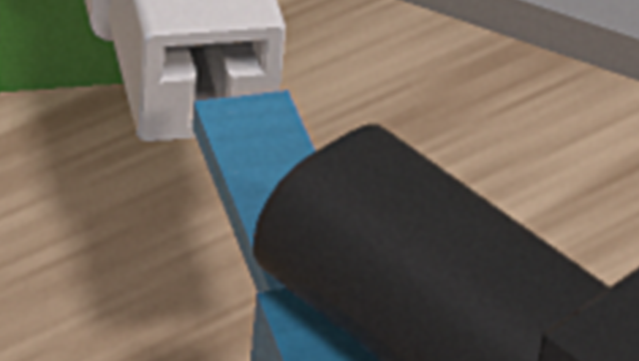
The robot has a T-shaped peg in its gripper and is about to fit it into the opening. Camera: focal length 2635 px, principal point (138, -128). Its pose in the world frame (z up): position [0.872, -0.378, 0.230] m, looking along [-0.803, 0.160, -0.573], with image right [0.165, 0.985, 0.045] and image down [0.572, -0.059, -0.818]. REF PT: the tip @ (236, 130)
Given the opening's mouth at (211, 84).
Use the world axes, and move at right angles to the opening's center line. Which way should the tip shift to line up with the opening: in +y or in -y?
-y

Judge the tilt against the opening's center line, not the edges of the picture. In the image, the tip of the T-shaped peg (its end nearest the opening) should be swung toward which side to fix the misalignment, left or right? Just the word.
right

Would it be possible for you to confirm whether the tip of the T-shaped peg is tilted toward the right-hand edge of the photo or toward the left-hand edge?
It is tilted toward the left-hand edge.

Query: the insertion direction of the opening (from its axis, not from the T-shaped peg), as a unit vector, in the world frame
[-1.00, 0.00, 0.00]

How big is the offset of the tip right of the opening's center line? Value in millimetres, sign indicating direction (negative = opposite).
1

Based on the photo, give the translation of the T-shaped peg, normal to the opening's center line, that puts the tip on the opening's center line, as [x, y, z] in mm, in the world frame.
[0.0, -1.2, 0.0]

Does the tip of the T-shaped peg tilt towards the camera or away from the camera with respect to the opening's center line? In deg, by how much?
Towards, 1.2 degrees

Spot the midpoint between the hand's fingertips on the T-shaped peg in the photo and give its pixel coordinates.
(310, 304)

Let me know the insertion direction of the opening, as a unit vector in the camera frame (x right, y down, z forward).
[-0.16, -0.57, 0.80]

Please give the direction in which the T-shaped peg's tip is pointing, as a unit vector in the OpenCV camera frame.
[-0.24, -0.57, 0.79]

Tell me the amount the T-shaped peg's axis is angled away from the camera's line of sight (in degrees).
43.8 degrees

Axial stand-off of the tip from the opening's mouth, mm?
8 mm

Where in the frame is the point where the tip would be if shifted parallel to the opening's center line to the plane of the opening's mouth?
(222, 84)

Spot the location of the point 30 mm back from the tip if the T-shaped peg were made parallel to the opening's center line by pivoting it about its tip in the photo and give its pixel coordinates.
(298, 335)
